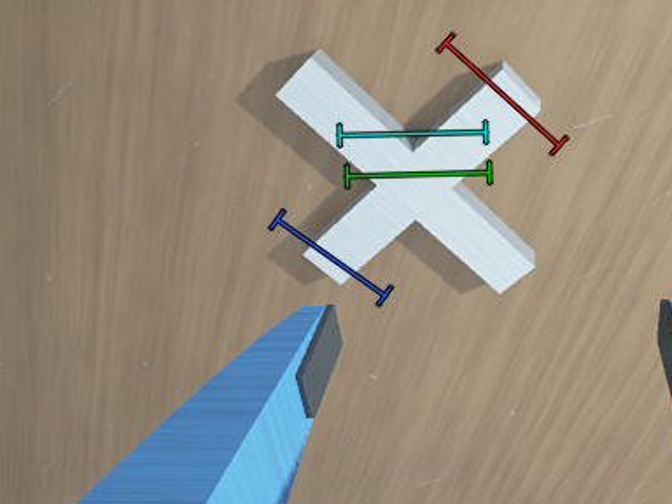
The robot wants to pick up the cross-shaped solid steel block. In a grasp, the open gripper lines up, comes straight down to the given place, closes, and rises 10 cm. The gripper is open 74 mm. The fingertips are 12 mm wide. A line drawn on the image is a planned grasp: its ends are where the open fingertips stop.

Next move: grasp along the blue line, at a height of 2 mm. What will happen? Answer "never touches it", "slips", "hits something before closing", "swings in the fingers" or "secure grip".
swings in the fingers
